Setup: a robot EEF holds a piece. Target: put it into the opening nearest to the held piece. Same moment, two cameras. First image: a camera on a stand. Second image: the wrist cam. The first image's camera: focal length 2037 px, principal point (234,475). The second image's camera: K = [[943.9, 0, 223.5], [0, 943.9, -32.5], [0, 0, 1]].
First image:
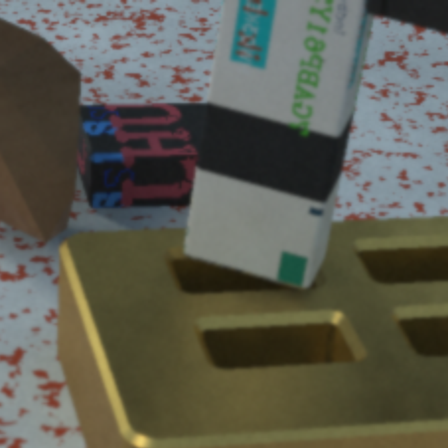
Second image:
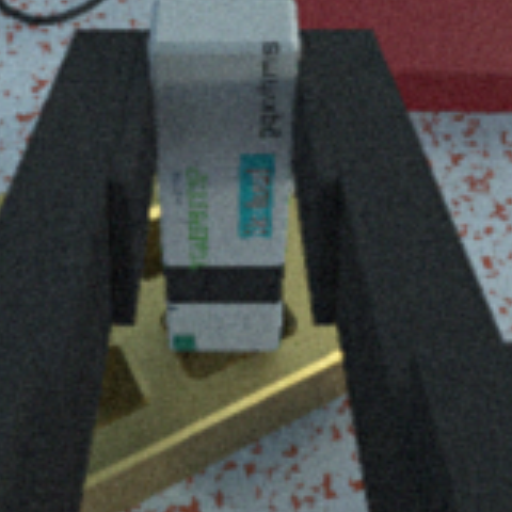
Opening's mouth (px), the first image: (244,267)
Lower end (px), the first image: (253,258)
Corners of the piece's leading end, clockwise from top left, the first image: (206,229), (317,260), (302,289), (189,257)
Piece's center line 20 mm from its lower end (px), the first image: (278,124)
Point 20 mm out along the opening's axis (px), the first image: (256,128)
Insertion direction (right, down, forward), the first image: [-0.07, 0.83, 0.56]
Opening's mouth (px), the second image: (229,322)
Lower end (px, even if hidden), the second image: (224,324)
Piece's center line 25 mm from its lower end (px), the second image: (224,227)
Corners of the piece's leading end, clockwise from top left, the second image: (176,302), (271,302), (273,348), (174,348)
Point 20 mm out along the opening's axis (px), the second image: (241,251)
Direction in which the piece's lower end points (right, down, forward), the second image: [0.00, 0.79, 0.61]
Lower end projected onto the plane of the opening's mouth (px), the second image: (223,327)
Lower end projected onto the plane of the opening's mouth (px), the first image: (253,265)
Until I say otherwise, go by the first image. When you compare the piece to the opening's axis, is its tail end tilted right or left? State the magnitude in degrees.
5° right
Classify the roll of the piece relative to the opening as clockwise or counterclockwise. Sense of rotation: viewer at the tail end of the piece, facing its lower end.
Clockwise
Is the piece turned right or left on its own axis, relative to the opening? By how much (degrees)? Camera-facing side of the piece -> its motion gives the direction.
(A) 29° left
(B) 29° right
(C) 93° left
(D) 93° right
A
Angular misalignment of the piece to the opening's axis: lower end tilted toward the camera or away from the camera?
Away
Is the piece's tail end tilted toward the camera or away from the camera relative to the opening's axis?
Toward
